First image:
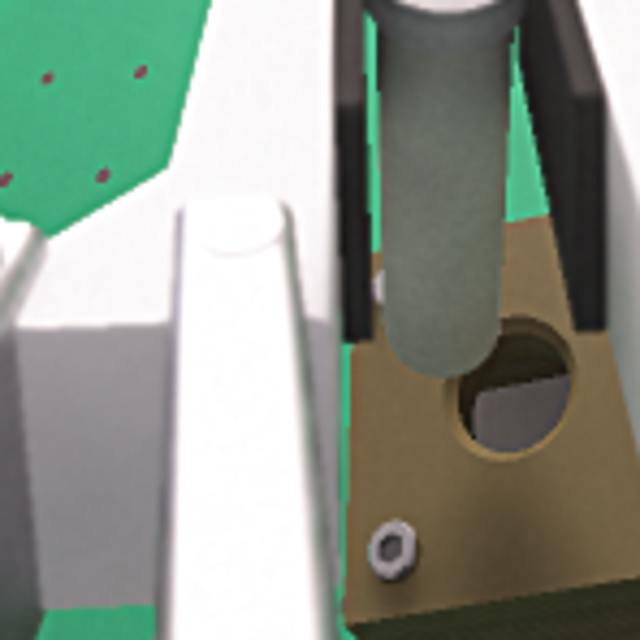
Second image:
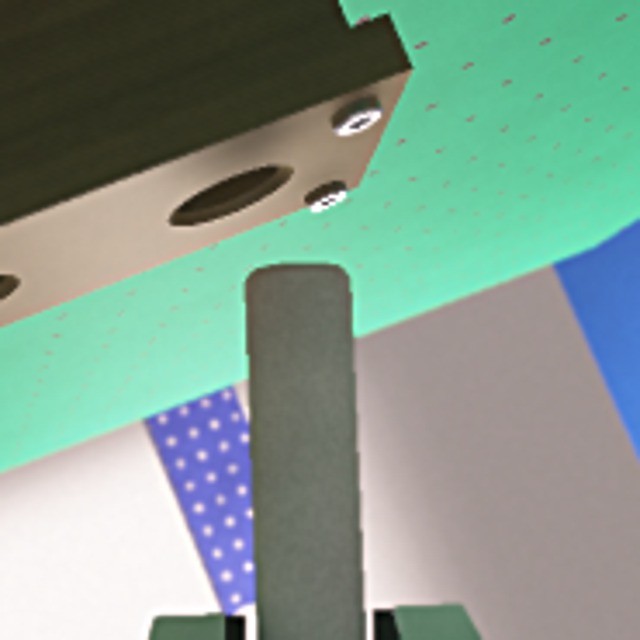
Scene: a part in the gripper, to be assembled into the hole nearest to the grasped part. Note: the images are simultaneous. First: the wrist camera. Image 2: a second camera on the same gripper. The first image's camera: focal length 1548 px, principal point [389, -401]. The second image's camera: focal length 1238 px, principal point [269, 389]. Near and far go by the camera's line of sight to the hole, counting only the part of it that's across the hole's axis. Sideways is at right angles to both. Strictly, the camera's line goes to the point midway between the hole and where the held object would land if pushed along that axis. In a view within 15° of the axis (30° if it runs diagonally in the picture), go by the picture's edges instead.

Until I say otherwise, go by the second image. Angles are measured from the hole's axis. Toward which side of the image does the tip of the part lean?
Right

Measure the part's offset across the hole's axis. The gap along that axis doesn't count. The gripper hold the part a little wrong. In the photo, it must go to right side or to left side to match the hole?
Left side

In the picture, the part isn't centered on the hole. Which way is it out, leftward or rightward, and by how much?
Rightward, 3.5 mm

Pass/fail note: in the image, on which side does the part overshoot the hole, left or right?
Right

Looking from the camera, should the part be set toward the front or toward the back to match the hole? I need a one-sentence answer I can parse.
It should be set toward the front.

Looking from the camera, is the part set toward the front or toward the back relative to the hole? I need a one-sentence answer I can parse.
It is set toward the back.

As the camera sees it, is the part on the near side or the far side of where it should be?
the far side

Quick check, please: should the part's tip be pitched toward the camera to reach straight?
Yes
